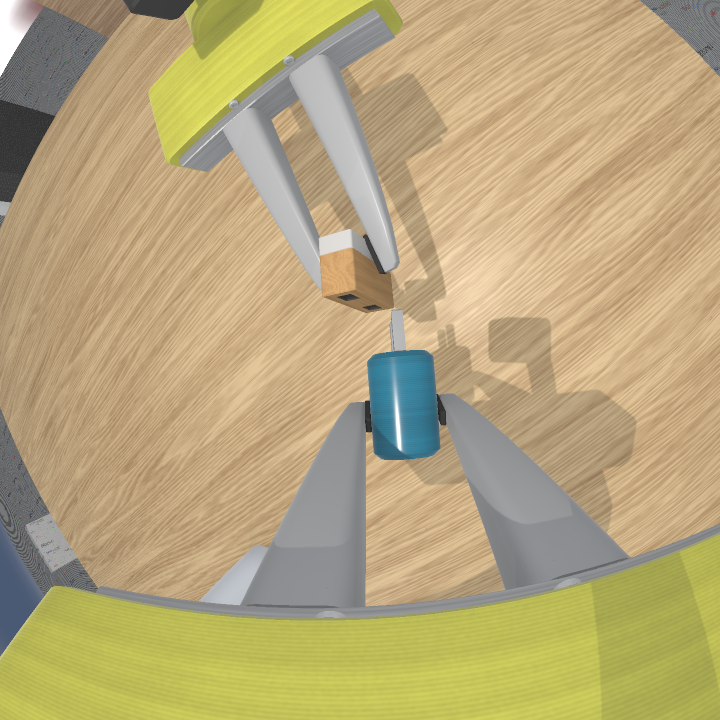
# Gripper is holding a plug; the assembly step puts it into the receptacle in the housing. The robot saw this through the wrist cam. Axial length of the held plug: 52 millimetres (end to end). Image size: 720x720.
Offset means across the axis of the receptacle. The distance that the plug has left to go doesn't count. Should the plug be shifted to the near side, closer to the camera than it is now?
No

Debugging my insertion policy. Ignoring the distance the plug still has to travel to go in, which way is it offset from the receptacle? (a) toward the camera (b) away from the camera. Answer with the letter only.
a

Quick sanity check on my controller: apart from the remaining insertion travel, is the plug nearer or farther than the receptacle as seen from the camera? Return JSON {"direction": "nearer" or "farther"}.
{"direction": "nearer"}

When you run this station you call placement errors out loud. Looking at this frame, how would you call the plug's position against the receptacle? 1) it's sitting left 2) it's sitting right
2

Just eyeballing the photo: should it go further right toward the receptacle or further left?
It should go further left.

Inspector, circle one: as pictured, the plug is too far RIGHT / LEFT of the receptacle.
Right
